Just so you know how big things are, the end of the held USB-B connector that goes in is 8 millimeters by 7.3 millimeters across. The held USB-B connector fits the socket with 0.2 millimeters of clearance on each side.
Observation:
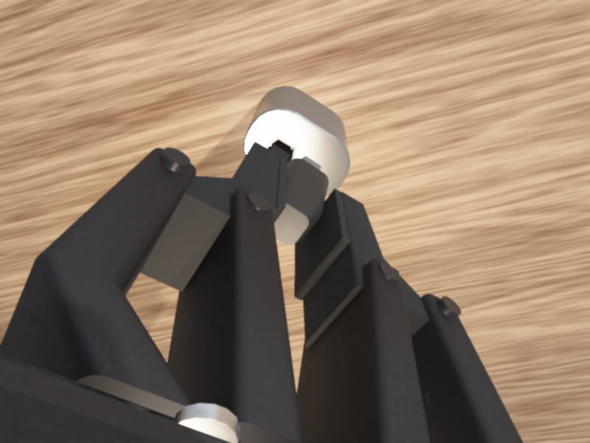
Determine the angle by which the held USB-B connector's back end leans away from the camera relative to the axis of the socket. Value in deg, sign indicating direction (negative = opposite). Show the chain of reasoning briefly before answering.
Tip at (306, 170)
30 mm back along its center line: (291, 210)
If it were straight, that would be at (304, 218)
The difference has a component of 5.9 px closer to the camera
At about 3.67 px/mm, that's 5.9 / 3.67 = 1.6 mm
Its back end leans asin(1.6 / 30) = 3° that way, so its tip points farther from the camera
=> -3
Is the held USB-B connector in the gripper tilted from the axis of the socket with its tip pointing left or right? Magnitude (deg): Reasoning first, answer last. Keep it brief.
Tip at (306, 170)
30 mm back along its center line: (291, 210)
If it were straight, that would be at (304, 218)
The difference has a component of 14.1 px left
At about 4.17 px/mm, that's 14.1 / 4.17 = 3.4 mm
Its back end leans asin(3.4 / 30) = 7° that way, so its tip points right
=> 7° right
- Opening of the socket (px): (280, 153)
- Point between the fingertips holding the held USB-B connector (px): (291, 202)
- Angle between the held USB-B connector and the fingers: 10°
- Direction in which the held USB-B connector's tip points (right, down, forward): [0.15, -0.42, 0.89]
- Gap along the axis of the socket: 10.2 mm
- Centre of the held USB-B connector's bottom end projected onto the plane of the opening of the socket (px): (307, 157)
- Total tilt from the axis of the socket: 7°
